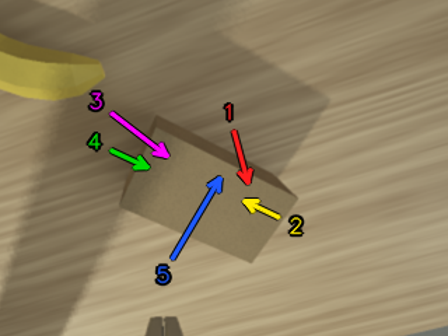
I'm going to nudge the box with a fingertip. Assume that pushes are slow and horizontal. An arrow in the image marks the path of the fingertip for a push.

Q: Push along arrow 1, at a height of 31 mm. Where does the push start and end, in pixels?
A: From (234, 131) to (247, 182)

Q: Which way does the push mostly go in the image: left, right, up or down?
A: down

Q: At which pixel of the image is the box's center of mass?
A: (203, 188)

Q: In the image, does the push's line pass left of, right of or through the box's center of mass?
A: Right of it

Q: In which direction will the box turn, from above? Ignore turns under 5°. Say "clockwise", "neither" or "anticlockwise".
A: clockwise
